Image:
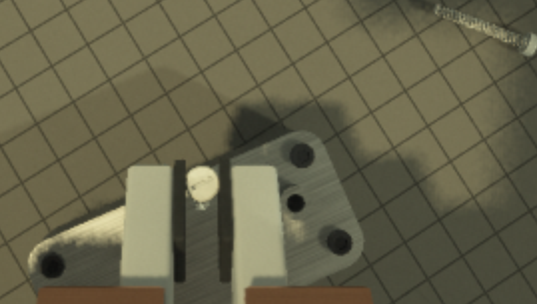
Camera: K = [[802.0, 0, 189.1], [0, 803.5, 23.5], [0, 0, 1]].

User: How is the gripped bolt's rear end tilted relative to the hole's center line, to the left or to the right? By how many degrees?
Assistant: 2.7° left
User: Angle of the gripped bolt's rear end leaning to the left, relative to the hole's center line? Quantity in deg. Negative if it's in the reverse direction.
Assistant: 2.7
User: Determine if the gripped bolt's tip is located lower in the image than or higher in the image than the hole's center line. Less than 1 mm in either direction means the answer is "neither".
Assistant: Higher
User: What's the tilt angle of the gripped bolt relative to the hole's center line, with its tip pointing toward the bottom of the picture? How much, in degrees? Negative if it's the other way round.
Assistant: 12.8
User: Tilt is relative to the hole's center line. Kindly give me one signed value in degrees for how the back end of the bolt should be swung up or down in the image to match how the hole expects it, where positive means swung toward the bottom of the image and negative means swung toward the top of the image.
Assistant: +12.8°
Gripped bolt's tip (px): (201, 202)
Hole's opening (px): (295, 203)
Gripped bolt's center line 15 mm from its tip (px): (201, 192)
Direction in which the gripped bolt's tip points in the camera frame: [0.01, 0.33, 0.94]
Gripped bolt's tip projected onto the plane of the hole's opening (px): (198, 196)
